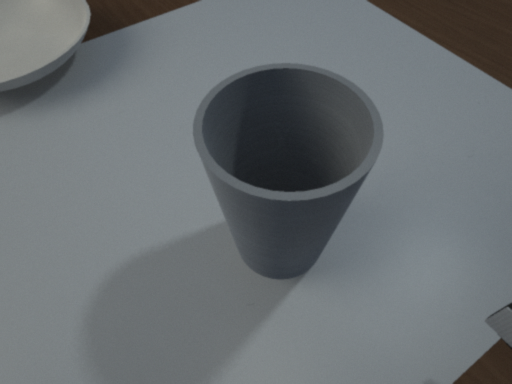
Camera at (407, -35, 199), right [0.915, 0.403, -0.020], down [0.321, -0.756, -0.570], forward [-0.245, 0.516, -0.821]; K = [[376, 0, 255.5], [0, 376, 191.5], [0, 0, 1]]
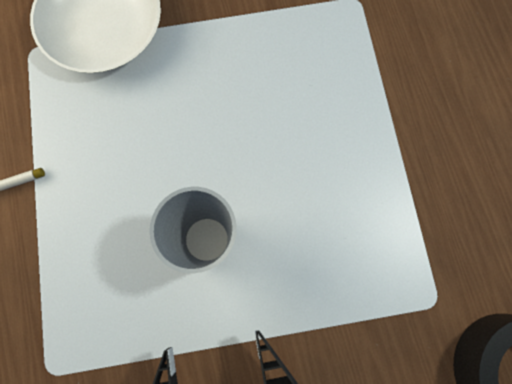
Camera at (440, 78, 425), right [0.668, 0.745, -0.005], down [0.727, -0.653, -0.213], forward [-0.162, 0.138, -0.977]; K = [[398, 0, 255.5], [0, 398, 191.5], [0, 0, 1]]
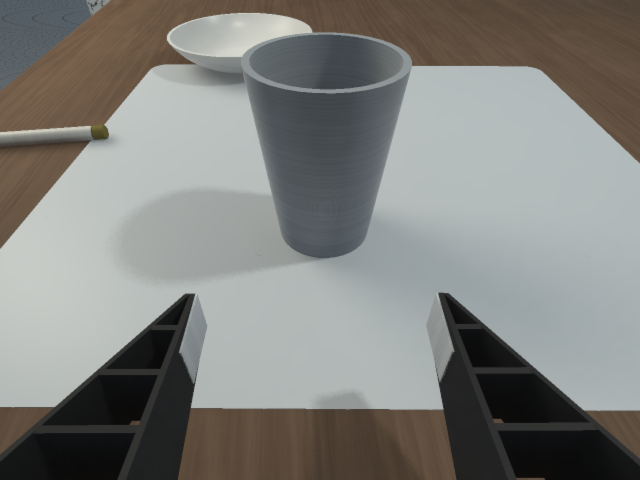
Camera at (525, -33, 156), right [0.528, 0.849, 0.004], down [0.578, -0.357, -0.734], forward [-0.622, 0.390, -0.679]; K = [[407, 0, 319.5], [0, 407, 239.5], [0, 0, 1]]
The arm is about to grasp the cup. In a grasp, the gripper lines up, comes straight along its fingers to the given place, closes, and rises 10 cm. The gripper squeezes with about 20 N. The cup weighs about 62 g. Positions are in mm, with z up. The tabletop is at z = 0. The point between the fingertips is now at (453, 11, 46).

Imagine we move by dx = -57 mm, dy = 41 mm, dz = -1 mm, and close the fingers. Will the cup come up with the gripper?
No

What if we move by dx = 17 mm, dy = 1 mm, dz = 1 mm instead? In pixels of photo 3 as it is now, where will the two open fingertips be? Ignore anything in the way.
(223, 343) and (470, 342)
